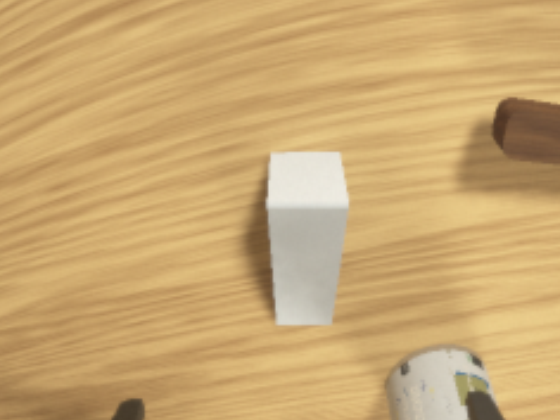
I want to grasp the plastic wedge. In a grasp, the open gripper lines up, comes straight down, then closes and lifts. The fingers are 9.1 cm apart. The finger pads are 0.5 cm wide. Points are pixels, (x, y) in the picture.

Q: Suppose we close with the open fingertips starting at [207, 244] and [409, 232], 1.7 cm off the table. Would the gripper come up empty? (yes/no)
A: no
